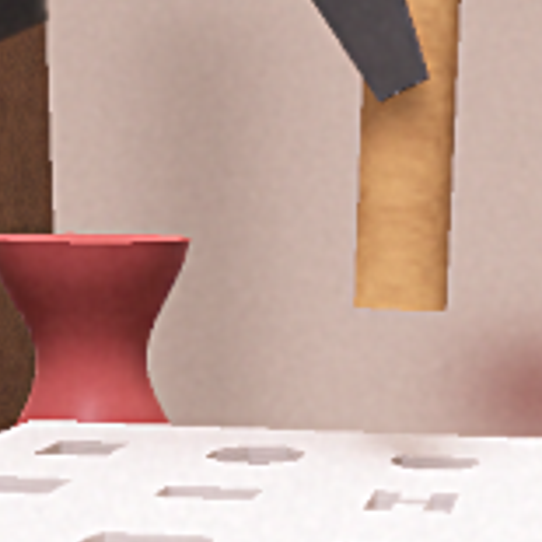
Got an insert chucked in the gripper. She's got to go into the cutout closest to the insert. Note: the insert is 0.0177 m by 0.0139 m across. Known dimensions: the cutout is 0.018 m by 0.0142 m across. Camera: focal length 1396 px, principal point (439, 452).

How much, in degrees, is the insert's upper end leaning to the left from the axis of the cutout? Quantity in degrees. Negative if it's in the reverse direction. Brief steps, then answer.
Tip at (400, 308)
50 mm back along its center line: (411, 37)
If it were straight, that would be at (403, 35)
The difference has a component of 8.1 px to the right
At about 5.42 px/mm, that's 8.1 / 5.42 = 1.5 mm
Its upper end leans asin(1.5 / 50) = 2° that way, so its tip points to the left
So: -2
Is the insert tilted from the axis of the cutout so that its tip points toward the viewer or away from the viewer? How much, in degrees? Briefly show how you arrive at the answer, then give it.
If it were straight, the insert would be seen about 85° from end-on
It's seen about 88° from end-on
Its upper end leans 88 - 85 = 3° away from the viewer, so its tip points toward the viewer
So: 3° toward
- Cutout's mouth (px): (435, 461)
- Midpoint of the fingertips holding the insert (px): (414, 92)
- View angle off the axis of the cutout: 79°
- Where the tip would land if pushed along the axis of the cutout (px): (398, 466)
